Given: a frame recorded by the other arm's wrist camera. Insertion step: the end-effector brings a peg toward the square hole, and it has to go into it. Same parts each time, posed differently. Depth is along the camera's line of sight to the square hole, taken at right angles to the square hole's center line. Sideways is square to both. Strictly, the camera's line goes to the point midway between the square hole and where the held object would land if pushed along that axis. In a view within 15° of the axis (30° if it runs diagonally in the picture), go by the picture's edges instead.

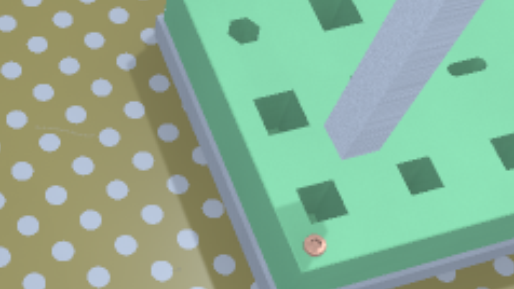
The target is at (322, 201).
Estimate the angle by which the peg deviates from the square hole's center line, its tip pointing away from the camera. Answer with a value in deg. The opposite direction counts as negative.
-3
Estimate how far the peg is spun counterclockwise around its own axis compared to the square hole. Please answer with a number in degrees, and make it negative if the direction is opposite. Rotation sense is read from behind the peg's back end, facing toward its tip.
+2
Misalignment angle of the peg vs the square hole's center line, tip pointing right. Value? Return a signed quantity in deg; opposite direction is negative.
-3
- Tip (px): (351, 137)
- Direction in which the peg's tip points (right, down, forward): [-0.11, 0.43, 0.89]

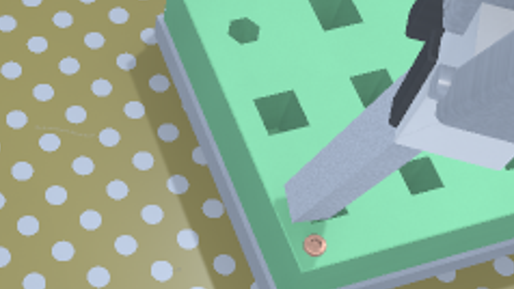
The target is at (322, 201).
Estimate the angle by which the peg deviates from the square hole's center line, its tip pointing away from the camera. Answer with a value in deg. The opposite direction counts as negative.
+8
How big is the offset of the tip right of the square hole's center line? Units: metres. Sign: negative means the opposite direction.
-0.0033
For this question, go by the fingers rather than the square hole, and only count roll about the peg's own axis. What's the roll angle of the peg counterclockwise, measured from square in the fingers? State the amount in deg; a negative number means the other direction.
+27
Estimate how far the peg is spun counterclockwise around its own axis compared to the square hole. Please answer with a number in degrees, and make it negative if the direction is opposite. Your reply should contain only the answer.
-7
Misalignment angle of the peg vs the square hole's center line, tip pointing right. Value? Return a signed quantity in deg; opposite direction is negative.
-10
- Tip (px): (306, 201)
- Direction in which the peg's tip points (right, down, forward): [-0.14, 0.23, 0.96]

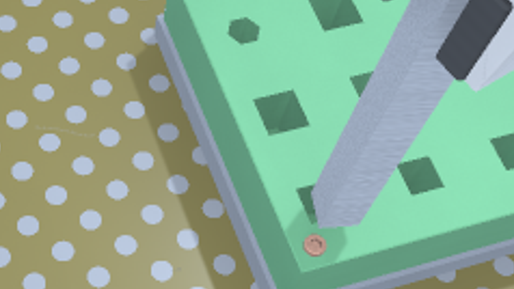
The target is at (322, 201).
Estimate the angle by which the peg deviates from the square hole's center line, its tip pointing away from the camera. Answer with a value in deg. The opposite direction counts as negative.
0
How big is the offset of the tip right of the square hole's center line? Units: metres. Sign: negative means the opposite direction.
+0.0035
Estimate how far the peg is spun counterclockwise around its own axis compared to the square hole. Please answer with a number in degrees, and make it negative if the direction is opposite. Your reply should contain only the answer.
-12
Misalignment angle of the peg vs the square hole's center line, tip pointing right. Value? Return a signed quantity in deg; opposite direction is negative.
0
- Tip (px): (334, 208)
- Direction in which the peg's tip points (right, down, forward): [-0.05, 0.42, 0.91]

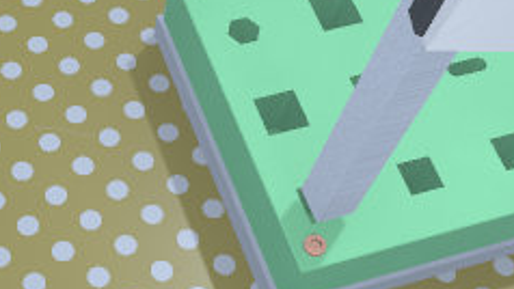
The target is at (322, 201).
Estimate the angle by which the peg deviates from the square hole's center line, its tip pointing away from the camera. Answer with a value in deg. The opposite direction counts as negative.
-4
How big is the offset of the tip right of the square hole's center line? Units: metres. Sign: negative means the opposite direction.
+0.0010
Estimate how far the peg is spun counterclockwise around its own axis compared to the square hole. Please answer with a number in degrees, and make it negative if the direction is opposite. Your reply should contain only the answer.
0
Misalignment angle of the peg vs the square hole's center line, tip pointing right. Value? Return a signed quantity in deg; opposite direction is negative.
-1
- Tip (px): (326, 201)
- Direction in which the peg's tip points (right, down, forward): [-0.09, 0.46, 0.88]

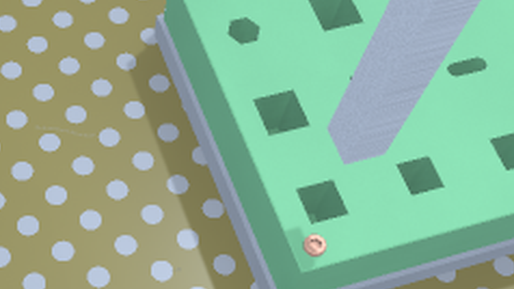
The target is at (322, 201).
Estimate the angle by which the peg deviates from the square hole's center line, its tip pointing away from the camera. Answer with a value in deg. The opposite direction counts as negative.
0
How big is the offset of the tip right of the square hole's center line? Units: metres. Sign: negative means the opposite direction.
0.0000
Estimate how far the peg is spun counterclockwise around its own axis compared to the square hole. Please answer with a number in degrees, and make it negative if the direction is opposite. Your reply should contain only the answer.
0
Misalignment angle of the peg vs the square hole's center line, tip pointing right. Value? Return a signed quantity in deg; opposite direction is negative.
0
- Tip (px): (355, 141)
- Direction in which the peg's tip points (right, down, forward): [-0.05, 0.42, 0.91]

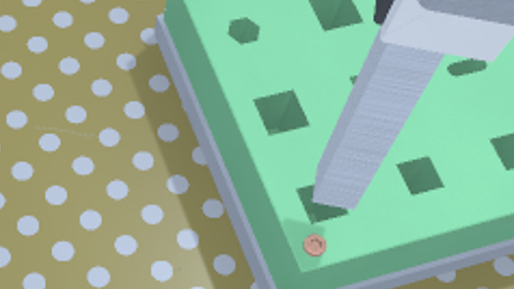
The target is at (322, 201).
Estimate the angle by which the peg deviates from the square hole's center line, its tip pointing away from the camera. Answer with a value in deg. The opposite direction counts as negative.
+3
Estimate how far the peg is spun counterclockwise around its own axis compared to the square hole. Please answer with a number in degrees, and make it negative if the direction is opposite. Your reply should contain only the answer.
-30
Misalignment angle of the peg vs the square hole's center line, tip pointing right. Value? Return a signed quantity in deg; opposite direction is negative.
+1
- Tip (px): (335, 187)
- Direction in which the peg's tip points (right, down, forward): [0.00, 0.38, 0.92]

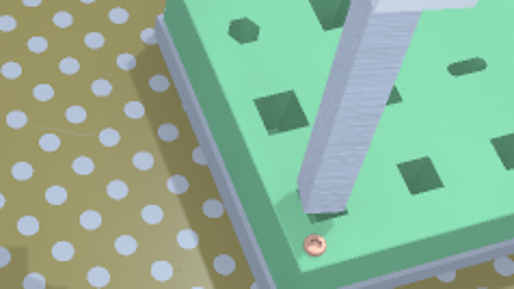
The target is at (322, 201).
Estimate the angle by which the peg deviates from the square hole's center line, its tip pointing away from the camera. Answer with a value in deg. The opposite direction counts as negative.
-5
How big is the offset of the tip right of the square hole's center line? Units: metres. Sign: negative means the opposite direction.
-0.0011
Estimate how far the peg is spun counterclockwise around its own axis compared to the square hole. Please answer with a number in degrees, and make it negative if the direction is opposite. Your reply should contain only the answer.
-13
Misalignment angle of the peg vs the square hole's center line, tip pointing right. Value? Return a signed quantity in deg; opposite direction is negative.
+6
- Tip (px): (319, 196)
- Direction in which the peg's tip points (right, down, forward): [-0.01, 0.53, 0.85]

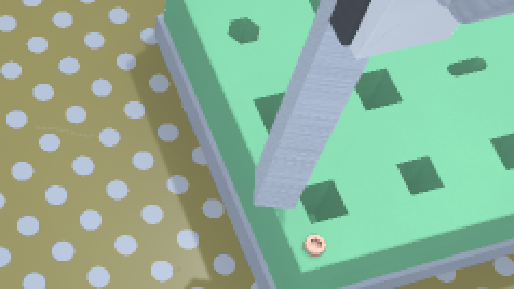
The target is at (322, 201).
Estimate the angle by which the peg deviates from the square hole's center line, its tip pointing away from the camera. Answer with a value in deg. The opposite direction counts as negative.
0
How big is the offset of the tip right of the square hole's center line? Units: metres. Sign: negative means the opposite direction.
-0.0117
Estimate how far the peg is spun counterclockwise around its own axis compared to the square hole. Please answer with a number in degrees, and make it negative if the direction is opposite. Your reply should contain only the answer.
-24
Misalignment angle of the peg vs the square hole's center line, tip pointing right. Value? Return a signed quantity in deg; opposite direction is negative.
0
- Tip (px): (274, 189)
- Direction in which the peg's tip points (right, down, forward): [-0.05, 0.43, 0.90]
